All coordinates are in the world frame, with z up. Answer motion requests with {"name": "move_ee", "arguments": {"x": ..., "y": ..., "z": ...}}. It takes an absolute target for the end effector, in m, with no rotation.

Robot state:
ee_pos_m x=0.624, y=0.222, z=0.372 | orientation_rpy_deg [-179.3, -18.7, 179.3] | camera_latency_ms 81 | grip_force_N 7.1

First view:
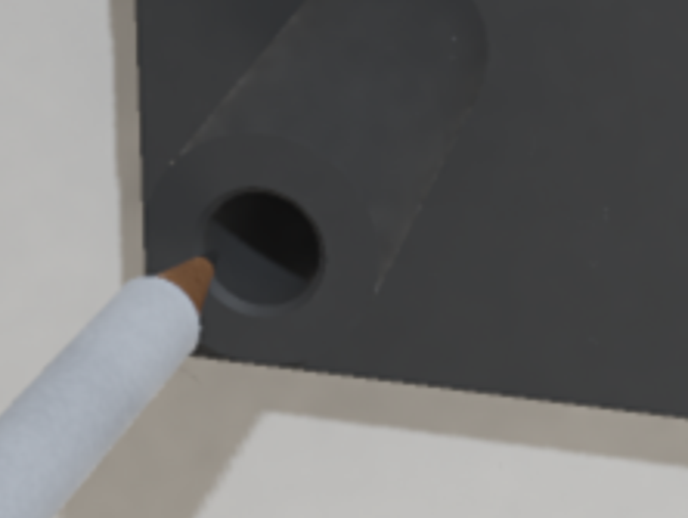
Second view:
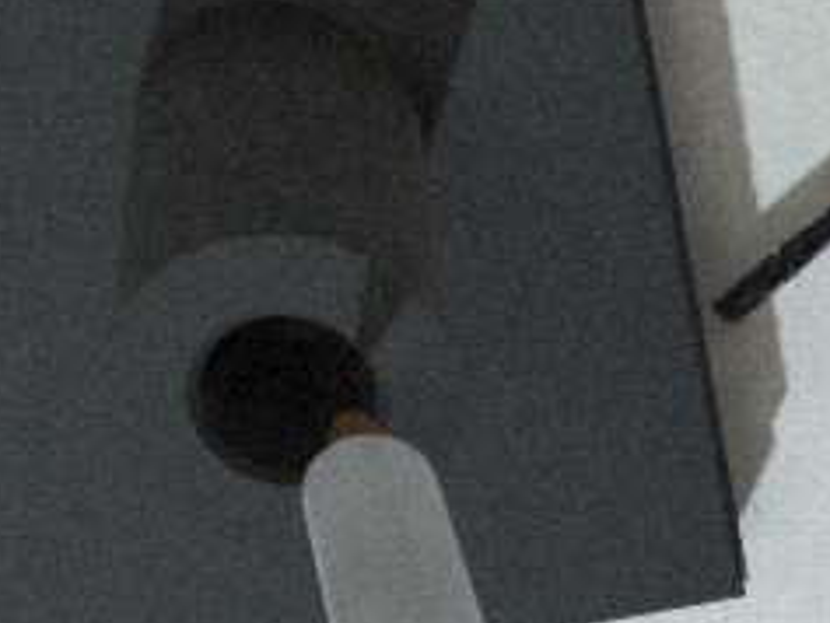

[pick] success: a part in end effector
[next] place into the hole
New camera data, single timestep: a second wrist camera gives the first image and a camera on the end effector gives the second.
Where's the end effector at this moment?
x=0.624, y=0.222, z=0.372
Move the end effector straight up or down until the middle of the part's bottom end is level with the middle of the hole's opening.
{"name": "move_ee", "arguments": {"x": 0.624, "y": 0.222, "z": 0.370}}
